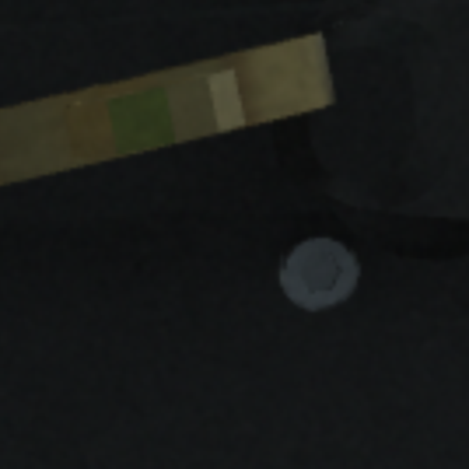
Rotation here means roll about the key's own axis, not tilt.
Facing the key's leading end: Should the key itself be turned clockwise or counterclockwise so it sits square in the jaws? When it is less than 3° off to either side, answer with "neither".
Clockwise
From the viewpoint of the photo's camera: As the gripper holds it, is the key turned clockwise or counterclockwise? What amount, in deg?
9° counterclockwise
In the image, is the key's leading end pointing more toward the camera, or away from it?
Toward
